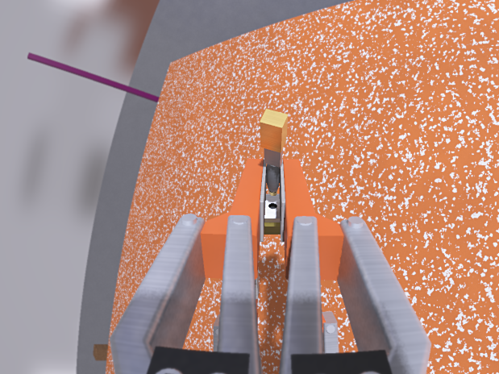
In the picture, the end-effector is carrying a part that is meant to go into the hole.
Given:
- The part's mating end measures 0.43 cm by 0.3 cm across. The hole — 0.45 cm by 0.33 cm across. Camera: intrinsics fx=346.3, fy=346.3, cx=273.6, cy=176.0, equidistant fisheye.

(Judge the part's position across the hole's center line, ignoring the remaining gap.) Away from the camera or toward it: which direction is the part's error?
Away from the camera.

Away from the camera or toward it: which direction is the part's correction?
Toward the camera.

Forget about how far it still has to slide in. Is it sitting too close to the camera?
No

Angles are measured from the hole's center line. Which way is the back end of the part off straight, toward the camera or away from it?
Away from the camera, by 5.6°.

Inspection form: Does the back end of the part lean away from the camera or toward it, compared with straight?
The back end leans 5.6° away from the camera.
